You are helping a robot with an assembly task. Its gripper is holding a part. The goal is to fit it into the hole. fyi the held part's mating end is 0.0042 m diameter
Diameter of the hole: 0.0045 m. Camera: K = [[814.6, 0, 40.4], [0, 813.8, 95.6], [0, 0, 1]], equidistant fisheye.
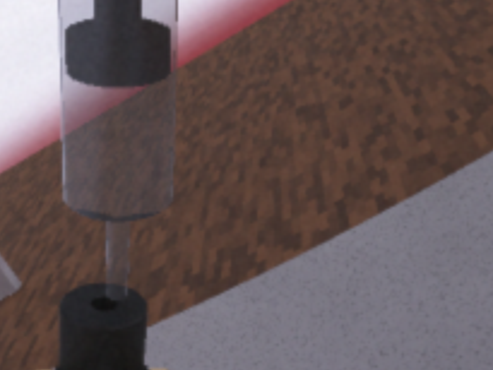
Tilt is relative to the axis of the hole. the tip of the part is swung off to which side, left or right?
right
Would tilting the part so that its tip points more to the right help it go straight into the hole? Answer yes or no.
no
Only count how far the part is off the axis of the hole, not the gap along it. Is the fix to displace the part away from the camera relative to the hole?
No
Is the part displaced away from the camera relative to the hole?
Yes
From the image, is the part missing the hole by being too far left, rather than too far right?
No
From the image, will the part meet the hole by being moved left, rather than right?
Yes
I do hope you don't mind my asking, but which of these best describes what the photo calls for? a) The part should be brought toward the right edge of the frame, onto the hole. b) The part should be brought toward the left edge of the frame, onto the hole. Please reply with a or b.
b
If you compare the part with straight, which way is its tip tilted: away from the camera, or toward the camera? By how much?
Away from the camera, 4 degrees
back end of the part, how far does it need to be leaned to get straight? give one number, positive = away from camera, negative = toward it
+4°
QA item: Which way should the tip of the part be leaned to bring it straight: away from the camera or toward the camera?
The tip should be leaned 4° toward the camera.
